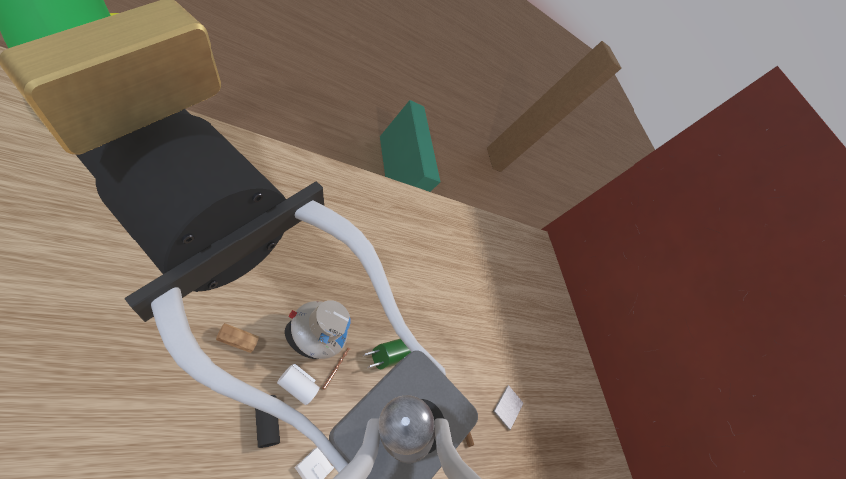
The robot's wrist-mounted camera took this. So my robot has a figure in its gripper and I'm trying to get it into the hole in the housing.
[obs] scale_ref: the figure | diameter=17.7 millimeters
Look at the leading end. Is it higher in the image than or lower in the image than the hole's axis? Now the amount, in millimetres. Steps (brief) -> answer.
Leading end at (409, 436), hole at (420, 426)
Gap along the axis ≈ 2.3 mm
Pushed straight in, it lands at (407, 437)
Its miss has a component of 10.8 px toward the bottom of the picture
Scale that way ≈ 2.87 px/mm
Offset = 10.8 / 2.87 = 3.8 mm
So: lower, 3.8 mm
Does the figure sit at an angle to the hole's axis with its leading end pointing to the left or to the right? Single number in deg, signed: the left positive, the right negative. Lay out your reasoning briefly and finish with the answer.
Leading end at (409, 436)
50 mm back along its center line: (405, 421)
If it were straight, that would be at (453, 429)
The difference has a component of 46.1 px to the left
At about 3.5 px/mm, that's 46.1 / 3.5 = 13.2 mm
Its back end leans asin(13.2 / 50) = 15° that way, so its leading end points to the right
So: -15
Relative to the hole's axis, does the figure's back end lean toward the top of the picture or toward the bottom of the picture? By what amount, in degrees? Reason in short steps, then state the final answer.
Leading end at (409, 436)
50 mm back along its center line: (405, 421)
If it were straight, that would be at (453, 429)
The difference has a component of 7.5 px toward the top of the picture
At about 3.92 px/mm, that's 7.5 / 3.92 = 1.9 mm
Its back end leans asin(1.9 / 50) = 2° that way, so its leading end points toward the bottom of the picture
So: up, 2°
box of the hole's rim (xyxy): [394, 399, 445, 455]
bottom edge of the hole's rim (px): (420, 455)
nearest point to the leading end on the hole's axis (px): (422, 426)
